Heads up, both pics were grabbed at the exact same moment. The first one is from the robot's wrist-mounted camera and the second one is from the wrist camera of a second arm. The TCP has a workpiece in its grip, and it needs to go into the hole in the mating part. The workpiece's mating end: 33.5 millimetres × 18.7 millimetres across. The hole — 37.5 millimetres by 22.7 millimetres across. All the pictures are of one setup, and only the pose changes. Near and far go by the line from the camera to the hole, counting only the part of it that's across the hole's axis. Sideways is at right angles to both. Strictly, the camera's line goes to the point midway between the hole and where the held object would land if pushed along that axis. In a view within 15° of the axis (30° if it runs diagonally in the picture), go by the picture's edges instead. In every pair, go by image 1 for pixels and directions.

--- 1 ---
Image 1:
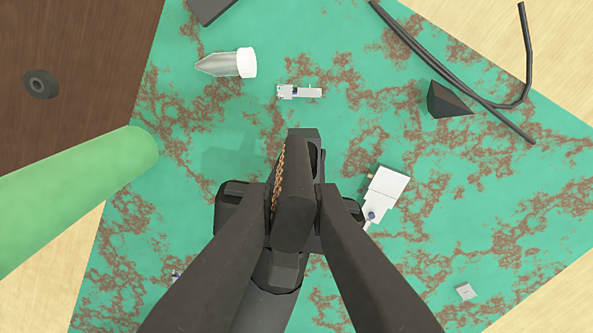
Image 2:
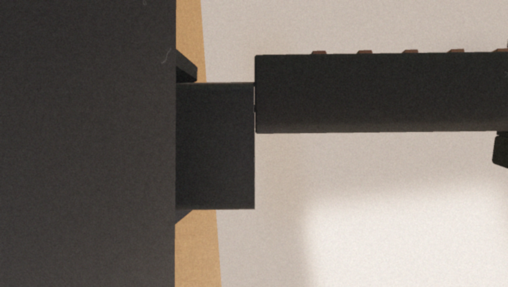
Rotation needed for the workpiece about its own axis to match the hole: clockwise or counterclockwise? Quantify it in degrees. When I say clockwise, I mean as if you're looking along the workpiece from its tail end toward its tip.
counterclockwise, 15.8°
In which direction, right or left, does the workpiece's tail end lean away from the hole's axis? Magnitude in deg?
0.0°
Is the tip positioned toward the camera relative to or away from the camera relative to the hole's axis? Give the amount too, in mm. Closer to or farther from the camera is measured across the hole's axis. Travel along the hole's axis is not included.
toward, 8 mm
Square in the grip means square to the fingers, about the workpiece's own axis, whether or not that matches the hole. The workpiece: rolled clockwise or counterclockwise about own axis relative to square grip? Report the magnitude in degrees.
clockwise, 15.8°
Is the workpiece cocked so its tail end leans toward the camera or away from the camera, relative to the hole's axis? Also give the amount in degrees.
0.0°
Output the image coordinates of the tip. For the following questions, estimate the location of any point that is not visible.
[292, 153]
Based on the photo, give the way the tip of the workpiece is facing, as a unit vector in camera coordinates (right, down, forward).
[-0.01, -0.38, 0.93]

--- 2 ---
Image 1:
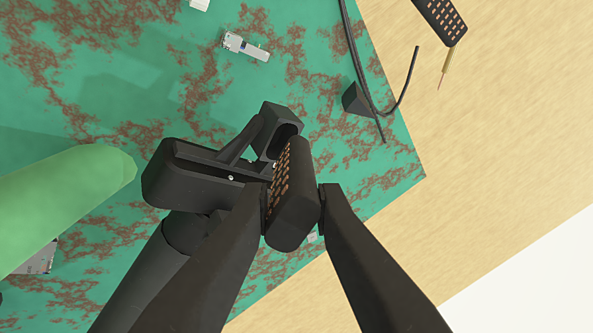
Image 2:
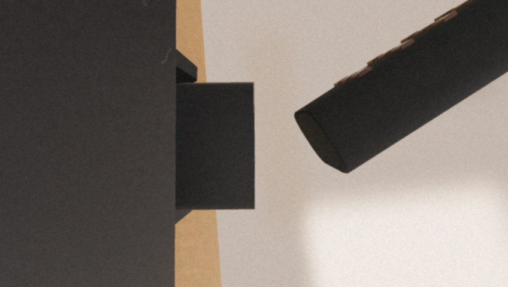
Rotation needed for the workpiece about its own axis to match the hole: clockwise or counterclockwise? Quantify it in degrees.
counterclockwise, 6.8°
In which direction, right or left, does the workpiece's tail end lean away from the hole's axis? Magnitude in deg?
left, 12.1°
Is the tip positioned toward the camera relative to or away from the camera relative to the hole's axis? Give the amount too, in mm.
away, 2 mm
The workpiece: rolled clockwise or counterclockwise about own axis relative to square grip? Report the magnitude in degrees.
clockwise, 30.6°
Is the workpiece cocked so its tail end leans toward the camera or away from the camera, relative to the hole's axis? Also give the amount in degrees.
toward, 30.0°
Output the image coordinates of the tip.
[292, 153]
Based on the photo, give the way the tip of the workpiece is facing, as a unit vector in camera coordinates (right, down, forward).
[-0.01, -0.38, 0.93]

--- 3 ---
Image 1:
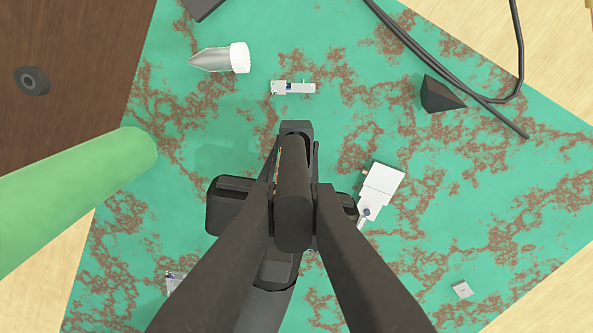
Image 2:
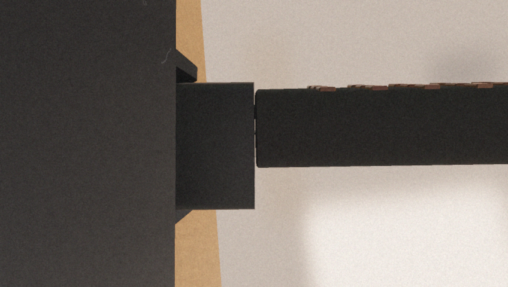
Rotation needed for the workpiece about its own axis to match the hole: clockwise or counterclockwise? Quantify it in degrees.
0.0°
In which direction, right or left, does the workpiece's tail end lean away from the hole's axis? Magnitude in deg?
left, 0.6°
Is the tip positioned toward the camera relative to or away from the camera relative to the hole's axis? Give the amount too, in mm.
0 mm
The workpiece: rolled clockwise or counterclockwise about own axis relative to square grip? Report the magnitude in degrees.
0.0°
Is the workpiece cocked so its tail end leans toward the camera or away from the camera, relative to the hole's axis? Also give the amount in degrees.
away, 1.1°
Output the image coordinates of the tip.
[293, 153]
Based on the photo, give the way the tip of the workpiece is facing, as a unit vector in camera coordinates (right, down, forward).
[-0.01, -0.38, 0.93]

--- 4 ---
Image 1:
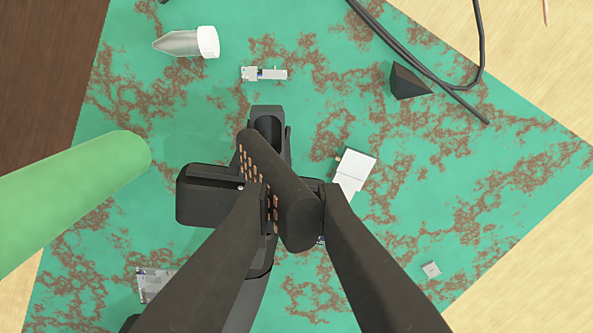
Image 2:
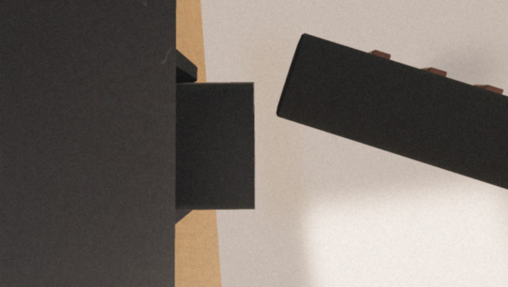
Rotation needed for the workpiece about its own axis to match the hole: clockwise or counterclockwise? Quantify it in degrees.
clockwise, 0.7°
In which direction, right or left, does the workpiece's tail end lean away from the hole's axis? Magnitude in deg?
right, 18.2°
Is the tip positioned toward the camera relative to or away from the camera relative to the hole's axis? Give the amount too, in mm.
away, 8 mm
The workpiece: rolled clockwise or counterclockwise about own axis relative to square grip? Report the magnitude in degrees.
clockwise, 1.3°
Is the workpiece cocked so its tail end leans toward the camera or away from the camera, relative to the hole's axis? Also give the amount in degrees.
away, 2.8°
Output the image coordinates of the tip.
[248, 148]
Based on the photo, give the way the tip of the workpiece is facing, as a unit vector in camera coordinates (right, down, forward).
[-0.40, -0.42, 0.81]

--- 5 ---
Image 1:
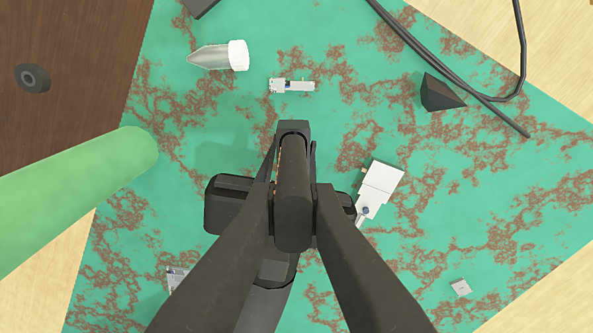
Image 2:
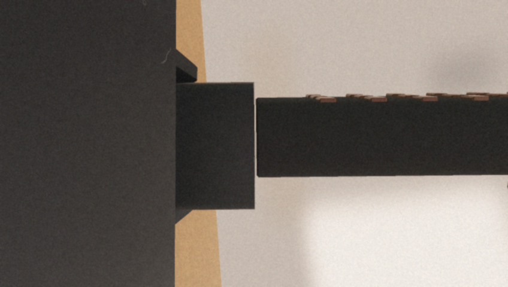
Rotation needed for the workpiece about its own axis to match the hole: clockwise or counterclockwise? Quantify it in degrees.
0.0°
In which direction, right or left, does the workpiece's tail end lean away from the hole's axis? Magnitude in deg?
0.0°
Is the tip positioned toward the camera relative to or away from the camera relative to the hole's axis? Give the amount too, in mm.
0 mm
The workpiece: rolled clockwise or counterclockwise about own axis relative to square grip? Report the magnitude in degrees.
0.0°
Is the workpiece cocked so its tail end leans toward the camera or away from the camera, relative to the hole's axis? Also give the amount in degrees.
0.0°
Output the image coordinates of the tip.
[293, 153]
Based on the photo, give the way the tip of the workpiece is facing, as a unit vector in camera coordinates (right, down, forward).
[-0.01, -0.38, 0.93]

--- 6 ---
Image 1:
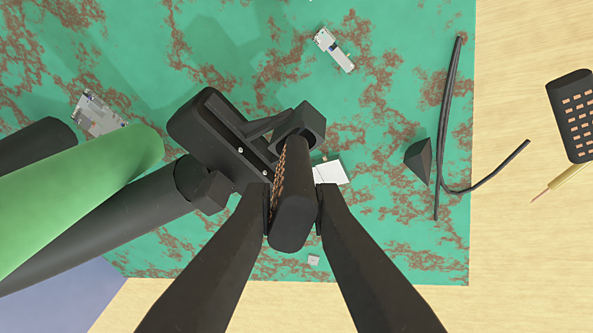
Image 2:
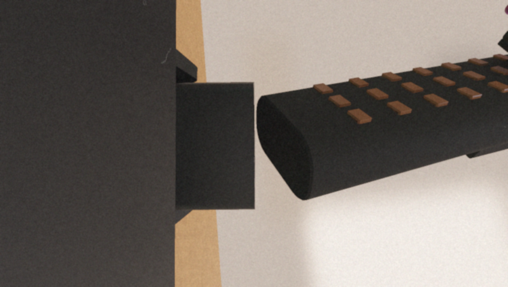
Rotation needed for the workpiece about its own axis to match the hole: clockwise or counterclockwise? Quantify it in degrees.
clockwise, 23.2°
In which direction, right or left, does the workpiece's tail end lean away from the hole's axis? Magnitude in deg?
right, 4.1°
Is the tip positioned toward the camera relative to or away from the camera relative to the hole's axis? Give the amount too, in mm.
away, 5 mm
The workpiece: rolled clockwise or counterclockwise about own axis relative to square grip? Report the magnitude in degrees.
clockwise, 19.8°
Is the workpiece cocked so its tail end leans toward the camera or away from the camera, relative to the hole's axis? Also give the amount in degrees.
toward, 20.7°
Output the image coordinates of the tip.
[292, 153]
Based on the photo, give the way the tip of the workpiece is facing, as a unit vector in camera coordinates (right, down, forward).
[-0.01, -0.38, 0.93]
